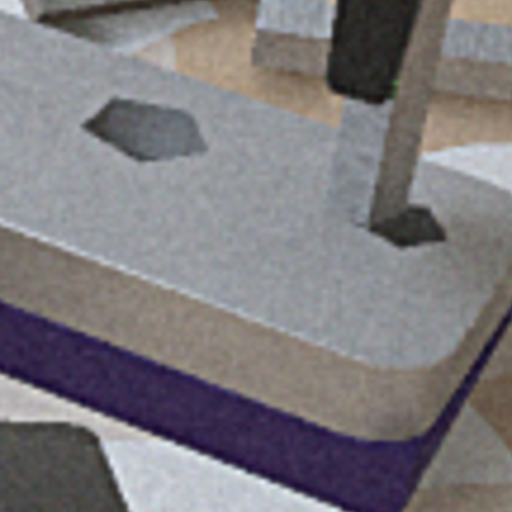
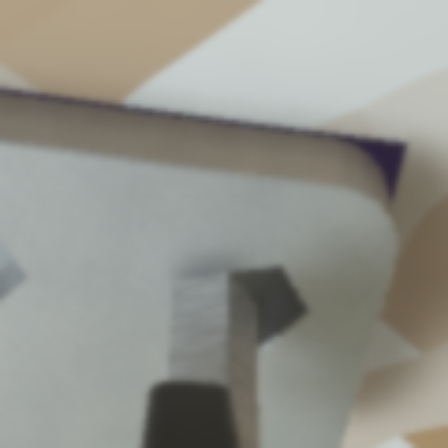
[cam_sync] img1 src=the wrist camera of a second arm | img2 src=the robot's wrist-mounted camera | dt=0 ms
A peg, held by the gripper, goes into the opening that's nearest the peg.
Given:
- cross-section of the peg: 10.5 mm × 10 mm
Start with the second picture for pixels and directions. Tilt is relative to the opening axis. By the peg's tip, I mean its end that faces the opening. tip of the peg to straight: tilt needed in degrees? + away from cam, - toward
+8.5°
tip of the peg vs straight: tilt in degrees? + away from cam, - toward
-8.5°
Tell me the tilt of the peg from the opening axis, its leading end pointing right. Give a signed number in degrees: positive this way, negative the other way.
+1.7
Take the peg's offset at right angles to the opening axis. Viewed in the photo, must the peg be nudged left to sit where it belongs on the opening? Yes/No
No
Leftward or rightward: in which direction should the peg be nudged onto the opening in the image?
Rightward
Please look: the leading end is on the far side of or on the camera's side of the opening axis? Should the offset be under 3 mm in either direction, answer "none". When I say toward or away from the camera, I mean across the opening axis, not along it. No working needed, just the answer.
none
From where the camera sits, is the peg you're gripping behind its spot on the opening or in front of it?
In front
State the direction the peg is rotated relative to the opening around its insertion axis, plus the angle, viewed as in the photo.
counterclockwise, 6.1°
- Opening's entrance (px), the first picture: (401, 221)
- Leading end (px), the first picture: (364, 199)
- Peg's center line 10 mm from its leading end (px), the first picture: (377, 138)
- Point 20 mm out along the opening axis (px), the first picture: (436, 85)
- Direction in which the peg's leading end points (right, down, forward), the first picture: [-0.06, 0.74, 0.67]
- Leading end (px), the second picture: (210, 303)
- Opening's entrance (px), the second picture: (254, 307)
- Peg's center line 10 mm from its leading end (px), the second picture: (208, 366)
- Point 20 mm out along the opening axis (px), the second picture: (261, 419)
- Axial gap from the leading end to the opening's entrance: 0.9 mm
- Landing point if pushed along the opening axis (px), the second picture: (210, 298)
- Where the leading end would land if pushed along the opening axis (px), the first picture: (362, 205)
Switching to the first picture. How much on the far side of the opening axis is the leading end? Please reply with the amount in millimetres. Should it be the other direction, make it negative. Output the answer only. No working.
+1.6
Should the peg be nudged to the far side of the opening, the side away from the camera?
No
